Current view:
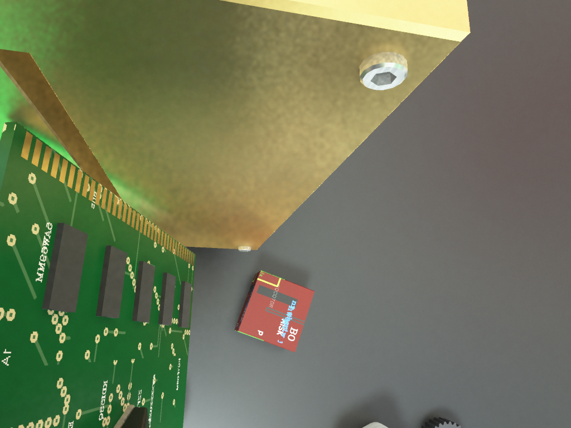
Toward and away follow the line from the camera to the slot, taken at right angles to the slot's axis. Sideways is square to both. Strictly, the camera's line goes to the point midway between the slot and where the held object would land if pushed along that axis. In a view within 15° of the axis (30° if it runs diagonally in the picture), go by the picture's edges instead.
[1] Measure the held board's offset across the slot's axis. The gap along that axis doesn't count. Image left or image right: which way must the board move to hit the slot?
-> Image left
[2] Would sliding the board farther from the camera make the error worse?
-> Yes
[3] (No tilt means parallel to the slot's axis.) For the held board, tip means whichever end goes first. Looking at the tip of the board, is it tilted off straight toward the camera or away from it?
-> Away
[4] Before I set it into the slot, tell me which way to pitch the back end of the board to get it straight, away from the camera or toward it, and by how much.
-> Away from the camera by 4°
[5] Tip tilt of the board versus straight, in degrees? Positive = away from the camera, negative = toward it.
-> +4°
